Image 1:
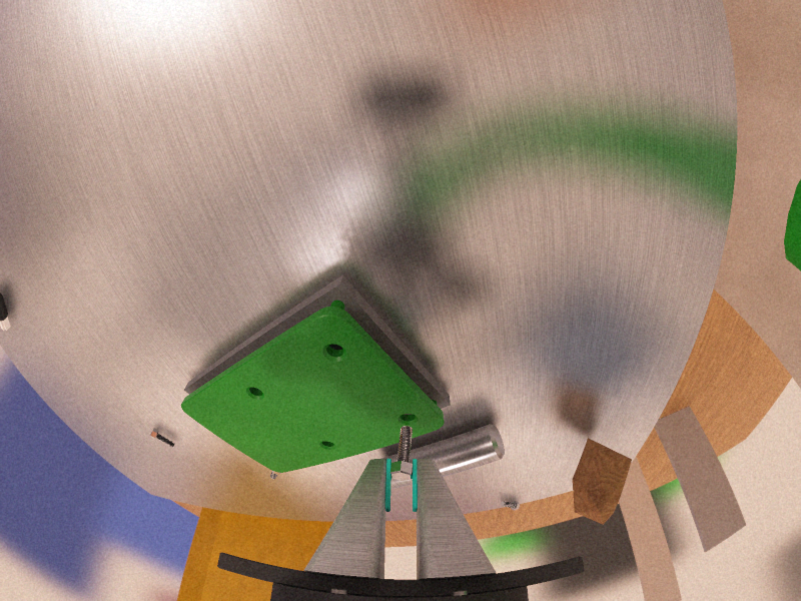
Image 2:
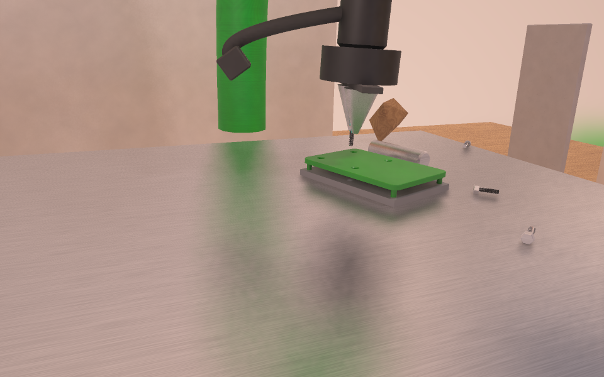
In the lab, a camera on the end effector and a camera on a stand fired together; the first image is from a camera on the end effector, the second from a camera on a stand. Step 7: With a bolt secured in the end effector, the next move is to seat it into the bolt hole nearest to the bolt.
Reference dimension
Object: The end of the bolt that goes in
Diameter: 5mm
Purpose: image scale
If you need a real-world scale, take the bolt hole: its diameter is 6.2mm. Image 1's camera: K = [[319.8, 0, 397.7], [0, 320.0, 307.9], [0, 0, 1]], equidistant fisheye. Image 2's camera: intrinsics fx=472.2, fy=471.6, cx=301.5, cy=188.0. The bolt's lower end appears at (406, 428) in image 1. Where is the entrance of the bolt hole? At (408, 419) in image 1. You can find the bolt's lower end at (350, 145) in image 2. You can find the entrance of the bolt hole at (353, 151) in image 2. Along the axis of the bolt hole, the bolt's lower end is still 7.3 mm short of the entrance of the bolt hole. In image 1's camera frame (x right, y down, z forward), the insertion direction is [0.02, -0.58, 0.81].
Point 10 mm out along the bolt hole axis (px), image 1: (408, 438)
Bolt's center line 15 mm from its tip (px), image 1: (402, 460)
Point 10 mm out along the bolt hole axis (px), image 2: (354, 142)
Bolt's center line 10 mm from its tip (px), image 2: (351, 136)
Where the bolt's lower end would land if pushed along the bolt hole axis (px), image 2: (350, 151)
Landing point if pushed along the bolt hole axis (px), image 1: (406, 414)
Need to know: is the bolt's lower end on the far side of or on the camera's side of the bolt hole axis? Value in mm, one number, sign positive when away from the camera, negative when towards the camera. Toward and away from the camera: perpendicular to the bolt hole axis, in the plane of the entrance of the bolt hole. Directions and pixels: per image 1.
-4
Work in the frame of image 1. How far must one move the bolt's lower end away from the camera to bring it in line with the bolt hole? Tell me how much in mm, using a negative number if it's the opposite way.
+4
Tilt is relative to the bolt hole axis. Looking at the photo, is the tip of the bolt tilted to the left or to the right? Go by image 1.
To the right.
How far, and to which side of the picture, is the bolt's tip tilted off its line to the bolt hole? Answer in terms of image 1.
5° to the right
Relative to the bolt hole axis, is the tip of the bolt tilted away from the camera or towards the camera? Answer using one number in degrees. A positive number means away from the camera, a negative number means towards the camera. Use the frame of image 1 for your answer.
0
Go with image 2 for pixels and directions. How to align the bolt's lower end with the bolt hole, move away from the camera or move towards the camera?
Away
